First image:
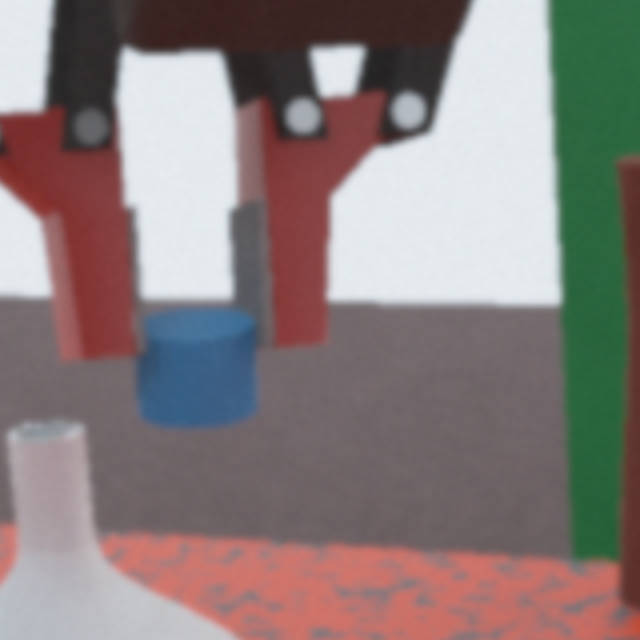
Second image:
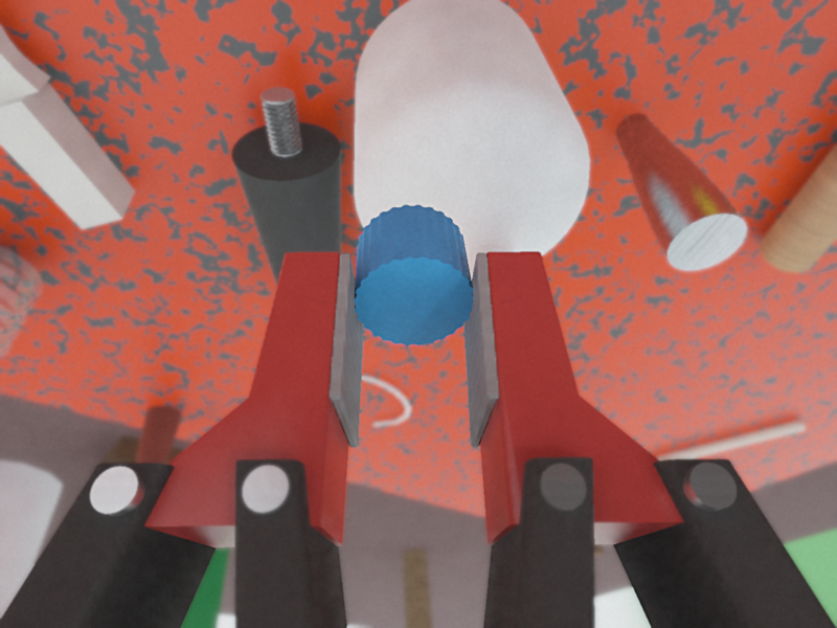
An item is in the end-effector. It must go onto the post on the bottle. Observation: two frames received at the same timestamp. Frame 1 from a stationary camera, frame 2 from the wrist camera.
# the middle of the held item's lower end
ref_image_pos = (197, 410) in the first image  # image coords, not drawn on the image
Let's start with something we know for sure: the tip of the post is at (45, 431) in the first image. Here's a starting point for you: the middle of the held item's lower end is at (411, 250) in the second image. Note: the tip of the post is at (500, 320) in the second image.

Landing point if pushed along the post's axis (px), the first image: (201, 452)

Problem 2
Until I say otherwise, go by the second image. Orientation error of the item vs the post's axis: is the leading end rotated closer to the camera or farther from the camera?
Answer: Farther

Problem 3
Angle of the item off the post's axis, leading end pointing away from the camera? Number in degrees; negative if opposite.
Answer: 5.6
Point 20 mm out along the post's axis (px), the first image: (32, 300)
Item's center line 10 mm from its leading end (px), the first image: (195, 342)
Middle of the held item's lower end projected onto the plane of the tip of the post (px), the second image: (408, 225)
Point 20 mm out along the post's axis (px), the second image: (519, 404)

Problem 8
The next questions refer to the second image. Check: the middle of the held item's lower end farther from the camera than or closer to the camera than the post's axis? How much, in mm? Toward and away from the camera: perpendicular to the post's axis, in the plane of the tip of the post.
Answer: Closer, 29.3 mm

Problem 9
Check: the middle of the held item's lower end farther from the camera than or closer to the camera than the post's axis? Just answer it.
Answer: Closer
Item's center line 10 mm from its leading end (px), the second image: (413, 292)
